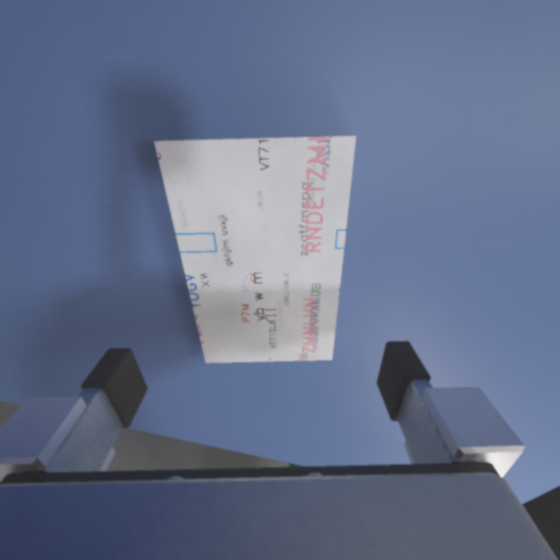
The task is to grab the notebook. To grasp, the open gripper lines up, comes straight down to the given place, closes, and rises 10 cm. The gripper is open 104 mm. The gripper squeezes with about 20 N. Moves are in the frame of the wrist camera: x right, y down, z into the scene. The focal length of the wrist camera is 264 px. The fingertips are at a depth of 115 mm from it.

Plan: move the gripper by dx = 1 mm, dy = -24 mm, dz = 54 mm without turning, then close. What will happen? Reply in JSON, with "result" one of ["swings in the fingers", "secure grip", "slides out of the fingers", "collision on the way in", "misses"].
{"result": "secure grip"}

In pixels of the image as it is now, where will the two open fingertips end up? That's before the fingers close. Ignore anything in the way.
[186, 304] and [349, 299]

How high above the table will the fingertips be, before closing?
7 mm

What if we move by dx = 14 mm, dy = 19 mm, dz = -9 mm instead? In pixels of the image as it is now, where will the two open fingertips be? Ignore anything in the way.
[165, 423] and [424, 417]
